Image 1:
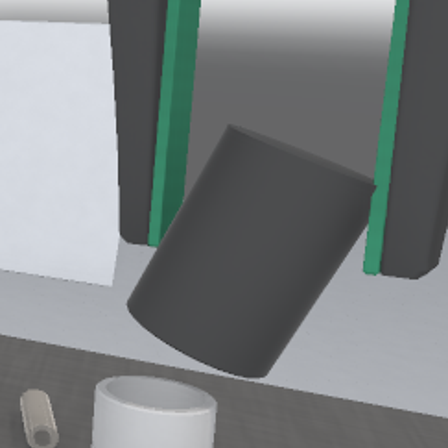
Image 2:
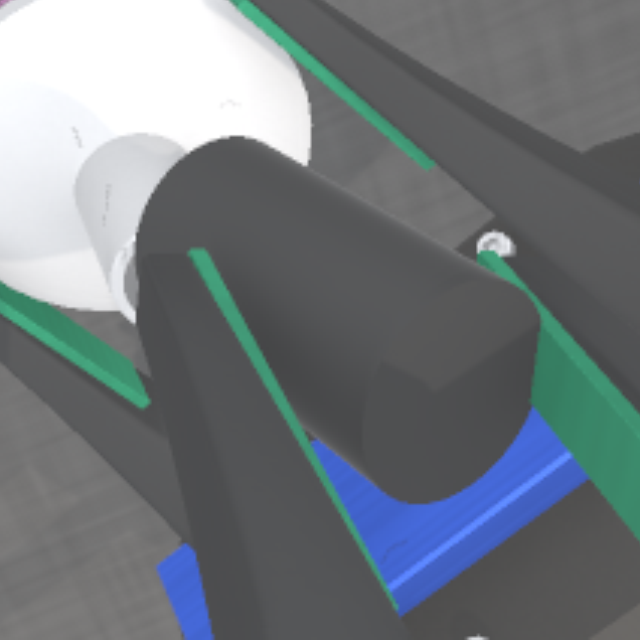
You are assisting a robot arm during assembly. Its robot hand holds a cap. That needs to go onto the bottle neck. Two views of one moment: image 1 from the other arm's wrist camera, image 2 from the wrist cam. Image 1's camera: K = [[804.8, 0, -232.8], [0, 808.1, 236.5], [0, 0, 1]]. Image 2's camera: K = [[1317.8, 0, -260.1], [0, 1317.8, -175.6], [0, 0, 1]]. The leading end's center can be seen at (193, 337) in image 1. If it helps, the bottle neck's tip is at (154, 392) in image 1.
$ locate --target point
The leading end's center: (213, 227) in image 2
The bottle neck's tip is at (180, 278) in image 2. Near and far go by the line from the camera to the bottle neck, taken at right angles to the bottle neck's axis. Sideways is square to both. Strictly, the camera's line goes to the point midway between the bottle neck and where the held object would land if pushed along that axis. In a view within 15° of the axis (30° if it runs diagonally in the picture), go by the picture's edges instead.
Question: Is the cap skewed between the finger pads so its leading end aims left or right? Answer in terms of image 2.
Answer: Left

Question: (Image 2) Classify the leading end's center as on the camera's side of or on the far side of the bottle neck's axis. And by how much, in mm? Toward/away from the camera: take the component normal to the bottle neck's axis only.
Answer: 8.3 mm to the camera's side

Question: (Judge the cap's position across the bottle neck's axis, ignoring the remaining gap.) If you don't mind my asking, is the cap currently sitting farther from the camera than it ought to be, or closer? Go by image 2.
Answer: closer

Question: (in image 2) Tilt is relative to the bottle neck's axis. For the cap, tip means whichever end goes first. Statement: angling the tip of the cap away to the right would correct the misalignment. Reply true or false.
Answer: true

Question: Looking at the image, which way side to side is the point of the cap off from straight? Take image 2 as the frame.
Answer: Left

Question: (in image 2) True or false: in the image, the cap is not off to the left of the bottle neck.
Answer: True

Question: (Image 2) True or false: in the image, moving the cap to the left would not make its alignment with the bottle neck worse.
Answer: True
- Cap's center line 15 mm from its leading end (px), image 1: (255, 237)
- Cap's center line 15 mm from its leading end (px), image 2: (339, 313)
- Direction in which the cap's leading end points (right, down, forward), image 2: [-0.36, -0.19, 0.91]
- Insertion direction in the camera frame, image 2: [0.01, -0.31, 0.95]
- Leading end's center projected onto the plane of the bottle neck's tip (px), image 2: (195, 194)
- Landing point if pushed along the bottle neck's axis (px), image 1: (190, 377)
